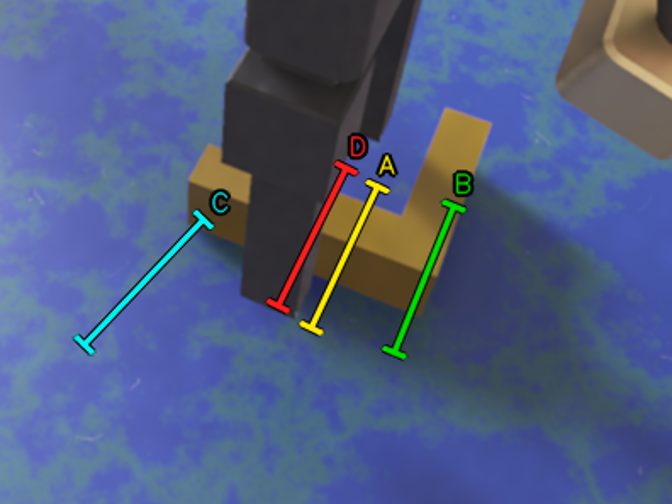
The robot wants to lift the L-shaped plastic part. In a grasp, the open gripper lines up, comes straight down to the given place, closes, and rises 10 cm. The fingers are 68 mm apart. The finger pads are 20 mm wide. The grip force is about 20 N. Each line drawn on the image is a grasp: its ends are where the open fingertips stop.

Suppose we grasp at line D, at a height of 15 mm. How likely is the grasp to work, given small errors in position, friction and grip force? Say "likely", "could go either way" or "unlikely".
likely
